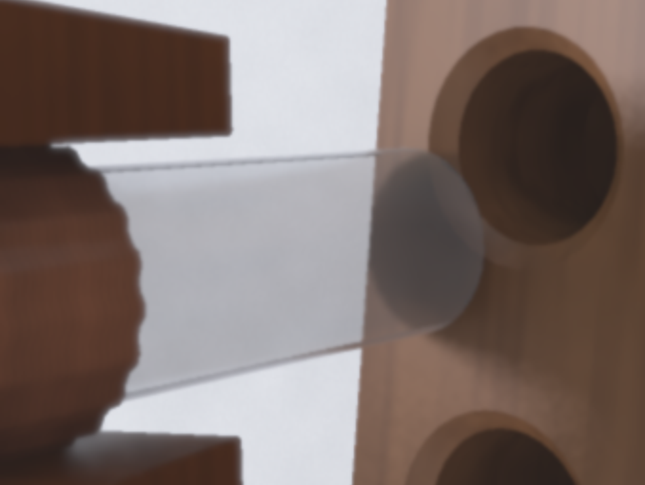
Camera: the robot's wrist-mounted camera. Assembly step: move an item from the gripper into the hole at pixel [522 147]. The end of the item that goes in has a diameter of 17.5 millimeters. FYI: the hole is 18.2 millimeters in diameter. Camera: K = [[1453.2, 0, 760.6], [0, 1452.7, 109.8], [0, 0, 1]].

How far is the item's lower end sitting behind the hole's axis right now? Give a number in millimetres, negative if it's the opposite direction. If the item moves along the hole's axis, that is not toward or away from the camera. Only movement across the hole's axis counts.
11.9

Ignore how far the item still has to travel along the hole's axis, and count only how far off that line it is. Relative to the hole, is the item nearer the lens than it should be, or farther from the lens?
Farther

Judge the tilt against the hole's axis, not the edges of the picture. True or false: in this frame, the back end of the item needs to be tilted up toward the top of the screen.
True

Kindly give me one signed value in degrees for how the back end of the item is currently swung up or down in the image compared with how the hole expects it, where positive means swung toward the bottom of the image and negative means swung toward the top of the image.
+2°

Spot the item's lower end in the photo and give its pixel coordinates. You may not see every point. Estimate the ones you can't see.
(416, 240)

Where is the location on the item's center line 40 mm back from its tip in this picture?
(29, 294)

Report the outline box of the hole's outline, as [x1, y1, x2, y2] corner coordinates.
[444, 48, 605, 247]

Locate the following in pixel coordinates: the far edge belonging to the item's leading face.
(354, 242)

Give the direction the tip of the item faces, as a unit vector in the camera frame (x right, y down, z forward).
[0.47, -0.02, 0.88]

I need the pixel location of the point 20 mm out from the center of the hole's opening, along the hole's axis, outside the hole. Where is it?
(367, 150)

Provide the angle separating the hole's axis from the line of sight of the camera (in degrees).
37°

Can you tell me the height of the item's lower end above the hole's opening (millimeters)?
1.3 mm

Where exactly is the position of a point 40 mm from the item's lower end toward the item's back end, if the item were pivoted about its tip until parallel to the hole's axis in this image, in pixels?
(28, 279)

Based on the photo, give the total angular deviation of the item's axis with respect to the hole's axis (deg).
2°
